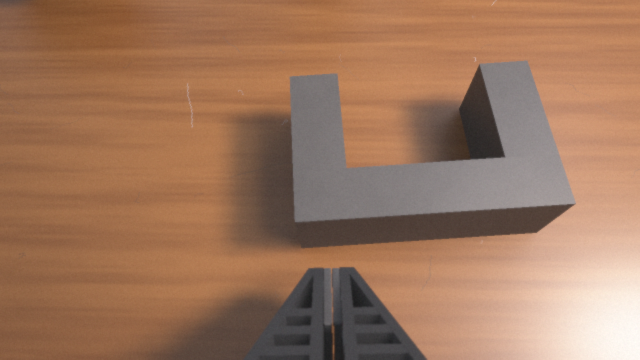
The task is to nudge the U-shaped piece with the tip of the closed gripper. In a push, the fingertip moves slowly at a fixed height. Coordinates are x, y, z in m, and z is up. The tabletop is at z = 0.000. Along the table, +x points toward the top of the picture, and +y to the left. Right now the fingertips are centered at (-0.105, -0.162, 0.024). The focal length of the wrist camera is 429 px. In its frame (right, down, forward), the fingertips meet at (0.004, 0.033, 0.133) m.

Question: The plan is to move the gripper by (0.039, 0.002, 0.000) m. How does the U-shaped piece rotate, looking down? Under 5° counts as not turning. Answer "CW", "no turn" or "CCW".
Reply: CW

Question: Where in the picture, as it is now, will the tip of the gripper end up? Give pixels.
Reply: (325, 174)
